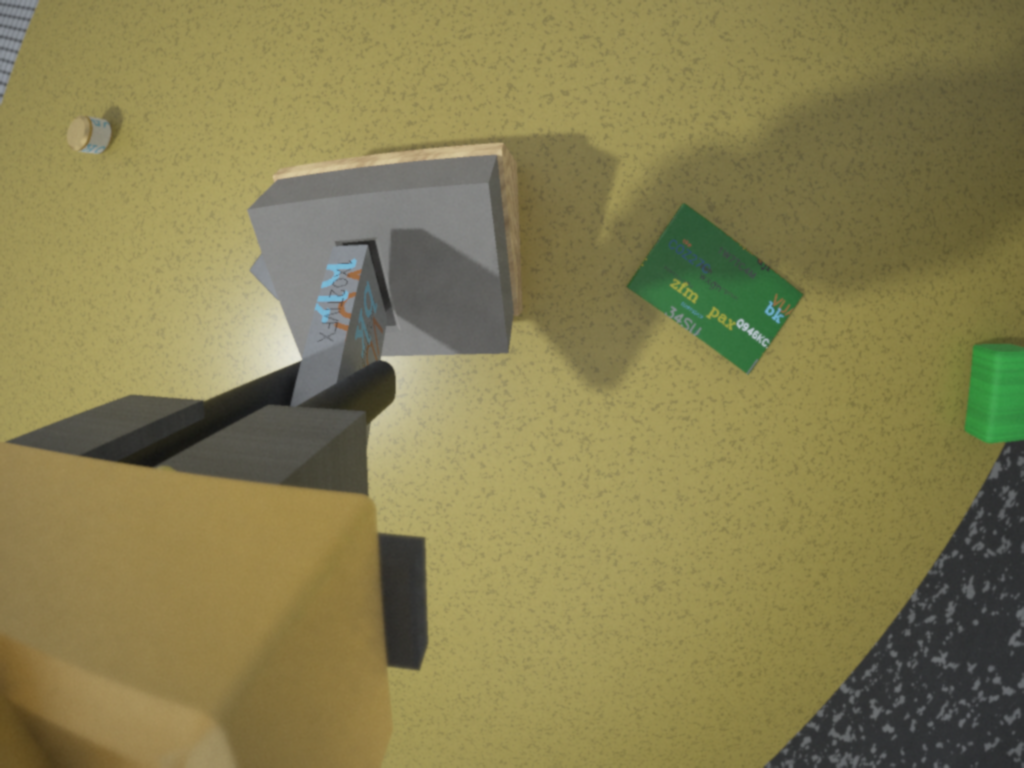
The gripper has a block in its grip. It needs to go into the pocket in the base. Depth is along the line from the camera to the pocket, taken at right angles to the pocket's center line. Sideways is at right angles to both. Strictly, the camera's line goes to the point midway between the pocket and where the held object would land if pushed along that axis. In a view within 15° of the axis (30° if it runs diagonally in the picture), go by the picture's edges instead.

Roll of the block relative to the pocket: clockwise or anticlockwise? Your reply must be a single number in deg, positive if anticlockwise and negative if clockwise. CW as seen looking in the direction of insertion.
-5
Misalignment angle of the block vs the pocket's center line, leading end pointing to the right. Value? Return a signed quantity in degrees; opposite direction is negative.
-11
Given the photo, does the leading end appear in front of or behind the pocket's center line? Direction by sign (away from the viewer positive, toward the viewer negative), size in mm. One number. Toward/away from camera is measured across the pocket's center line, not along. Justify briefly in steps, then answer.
Leading end at (361, 284), pocket at (368, 288)
Gap along the axis ≈ 15.5 mm
Pushed straight in, it lands at (374, 260)
Its miss has a component of 27.9 px toward the viewer
Scale that way ≈ 2.34 px/mm
Offset = 27.9 / 2.34 = 11.9 mm
So: -11.9
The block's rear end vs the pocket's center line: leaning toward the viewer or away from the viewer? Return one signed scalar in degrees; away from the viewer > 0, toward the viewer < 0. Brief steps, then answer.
If it were straight, the block would be seen about 37° from end-on
It's seen about 48° from end-on
Its rear end leans 48 - 37 = 11° away from the viewer, so its leading end points toward the viewer
So: 11
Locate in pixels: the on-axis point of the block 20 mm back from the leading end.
(350, 333)
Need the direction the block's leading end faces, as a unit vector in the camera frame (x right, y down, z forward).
[0.00, -0.83, 0.55]
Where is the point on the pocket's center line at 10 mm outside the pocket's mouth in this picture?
(360, 304)
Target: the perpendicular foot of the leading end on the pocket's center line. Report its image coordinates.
(356, 313)
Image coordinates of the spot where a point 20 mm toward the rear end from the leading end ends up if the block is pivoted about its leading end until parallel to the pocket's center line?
(342, 321)
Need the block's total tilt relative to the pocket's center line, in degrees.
15 degrees
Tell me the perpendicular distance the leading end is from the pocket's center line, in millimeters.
12.2 mm
